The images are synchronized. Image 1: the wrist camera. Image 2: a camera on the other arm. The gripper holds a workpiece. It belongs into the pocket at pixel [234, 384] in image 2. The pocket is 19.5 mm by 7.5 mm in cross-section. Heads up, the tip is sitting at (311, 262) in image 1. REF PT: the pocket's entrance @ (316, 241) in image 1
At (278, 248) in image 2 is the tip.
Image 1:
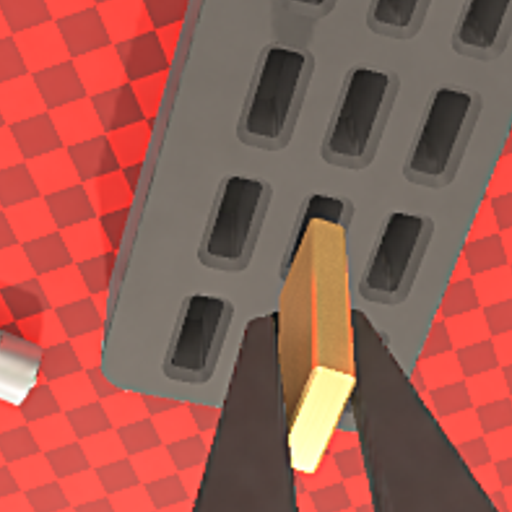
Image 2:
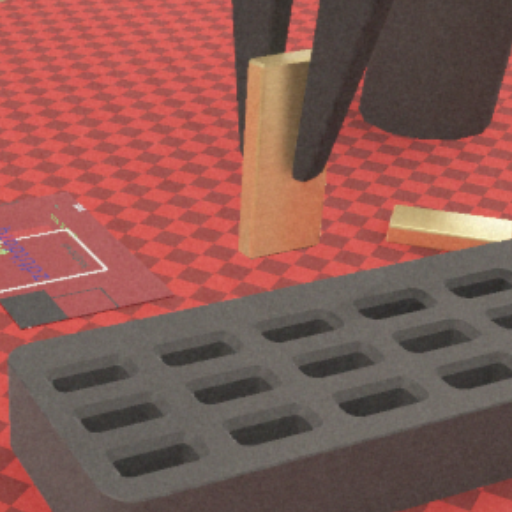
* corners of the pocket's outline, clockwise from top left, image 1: (313, 198), (346, 205), (319, 282), (286, 275)
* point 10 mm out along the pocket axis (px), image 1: (321, 268)
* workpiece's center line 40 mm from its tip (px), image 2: (293, 61)
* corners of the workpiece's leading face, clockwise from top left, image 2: (239, 251), (305, 238), (317, 245), (250, 259)
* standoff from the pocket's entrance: 28.9 mm
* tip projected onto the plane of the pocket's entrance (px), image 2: (261, 357)
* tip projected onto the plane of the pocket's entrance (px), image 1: (296, 182)
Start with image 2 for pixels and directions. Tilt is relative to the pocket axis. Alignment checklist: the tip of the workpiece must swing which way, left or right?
left
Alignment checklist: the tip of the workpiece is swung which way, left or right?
right
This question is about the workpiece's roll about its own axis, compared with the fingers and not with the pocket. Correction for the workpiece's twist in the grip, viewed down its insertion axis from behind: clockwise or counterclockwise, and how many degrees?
Counterclockwise 22°
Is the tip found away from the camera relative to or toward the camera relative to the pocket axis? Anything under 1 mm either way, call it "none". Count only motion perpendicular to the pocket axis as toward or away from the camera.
away
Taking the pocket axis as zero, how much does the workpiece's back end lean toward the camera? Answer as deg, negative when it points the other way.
-4
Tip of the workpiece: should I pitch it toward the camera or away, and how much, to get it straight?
Away, 4°
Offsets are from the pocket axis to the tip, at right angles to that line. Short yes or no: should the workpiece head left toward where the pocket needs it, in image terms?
Yes
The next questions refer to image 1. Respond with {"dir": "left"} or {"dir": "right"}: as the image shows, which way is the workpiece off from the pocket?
{"dir": "left"}
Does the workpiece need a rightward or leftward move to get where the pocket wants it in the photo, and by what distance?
Rightward, 1.7 mm
